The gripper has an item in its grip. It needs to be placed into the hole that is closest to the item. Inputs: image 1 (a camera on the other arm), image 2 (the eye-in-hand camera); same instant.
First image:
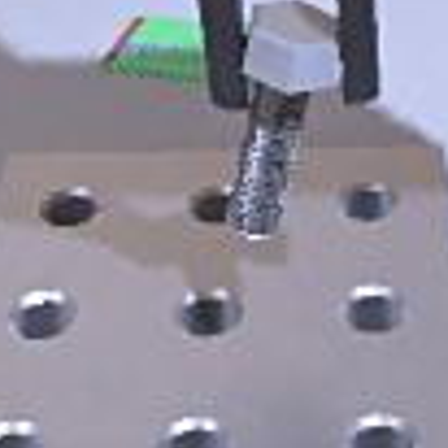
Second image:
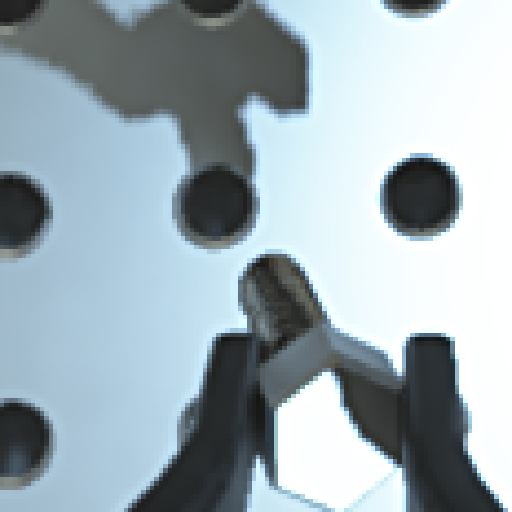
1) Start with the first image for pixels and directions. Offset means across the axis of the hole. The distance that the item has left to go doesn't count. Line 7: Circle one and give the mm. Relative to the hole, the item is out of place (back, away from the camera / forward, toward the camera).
Forward, toward the camera, 3.4 mm
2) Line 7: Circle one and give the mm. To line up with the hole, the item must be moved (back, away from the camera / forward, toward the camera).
Back, away from the camera, 3.4 mm
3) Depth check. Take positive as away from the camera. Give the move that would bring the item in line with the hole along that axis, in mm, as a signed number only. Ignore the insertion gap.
+3.4
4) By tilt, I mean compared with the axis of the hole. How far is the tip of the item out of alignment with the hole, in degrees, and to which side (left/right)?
13 degrees, left
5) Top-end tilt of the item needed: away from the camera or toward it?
The top end needs tilting 2° away from the camera.
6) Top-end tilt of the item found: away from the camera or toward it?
The top end is tilted 2° toward the camera.
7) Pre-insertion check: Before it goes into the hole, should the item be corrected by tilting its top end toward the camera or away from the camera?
Its top end should be tilted 2° away from the camera.
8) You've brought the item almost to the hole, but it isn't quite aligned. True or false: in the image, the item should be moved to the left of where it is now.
True
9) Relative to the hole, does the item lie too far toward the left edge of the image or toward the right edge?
It lies too far toward the right edge.
